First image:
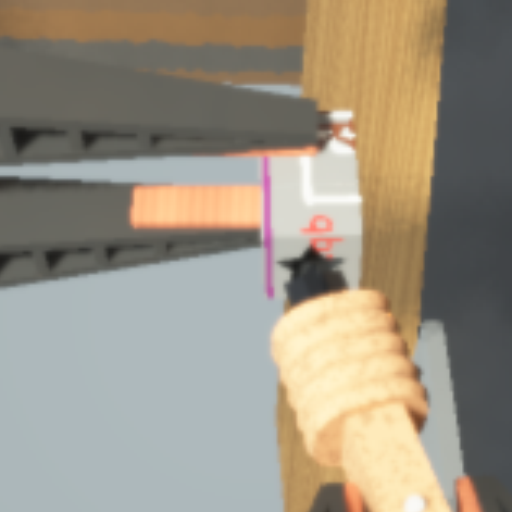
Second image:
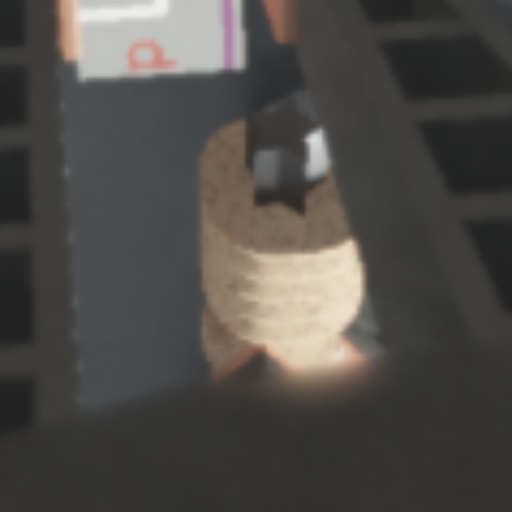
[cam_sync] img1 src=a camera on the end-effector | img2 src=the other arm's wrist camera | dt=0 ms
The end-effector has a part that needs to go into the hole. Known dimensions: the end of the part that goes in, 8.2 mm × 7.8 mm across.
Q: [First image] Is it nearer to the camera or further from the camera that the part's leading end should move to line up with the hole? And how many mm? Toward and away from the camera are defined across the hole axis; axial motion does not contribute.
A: 12.3 mm further
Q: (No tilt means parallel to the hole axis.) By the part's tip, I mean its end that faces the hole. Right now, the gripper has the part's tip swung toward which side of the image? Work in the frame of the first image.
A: Left
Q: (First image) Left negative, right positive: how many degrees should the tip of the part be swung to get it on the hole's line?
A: 15.2°
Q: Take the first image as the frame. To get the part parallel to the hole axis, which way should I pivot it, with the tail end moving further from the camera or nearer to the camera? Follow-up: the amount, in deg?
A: 1.1° nearer
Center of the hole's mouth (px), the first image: x=311, y=267
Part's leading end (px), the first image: x=311, y=281
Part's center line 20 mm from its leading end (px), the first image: x=360, y=406
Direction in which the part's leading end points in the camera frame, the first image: [-0.28, -0.79, 0.55]
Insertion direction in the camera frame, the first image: [-0.02, -0.82, 0.57]
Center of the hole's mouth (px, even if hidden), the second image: x=153, y=28
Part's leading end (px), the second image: x=286, y=128
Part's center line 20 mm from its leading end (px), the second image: x=279, y=256
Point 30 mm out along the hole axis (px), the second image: x=166, y=288
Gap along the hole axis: 11.7 mm
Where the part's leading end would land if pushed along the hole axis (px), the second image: x=284, y=23
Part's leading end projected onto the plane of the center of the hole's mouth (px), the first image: x=308, y=213
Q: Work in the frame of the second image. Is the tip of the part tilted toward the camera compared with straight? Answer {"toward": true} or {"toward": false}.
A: {"toward": true}
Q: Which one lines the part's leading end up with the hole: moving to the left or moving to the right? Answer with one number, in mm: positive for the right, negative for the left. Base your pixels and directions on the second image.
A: -12.3
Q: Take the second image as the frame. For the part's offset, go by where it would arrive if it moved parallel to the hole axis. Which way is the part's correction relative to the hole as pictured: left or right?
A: Left
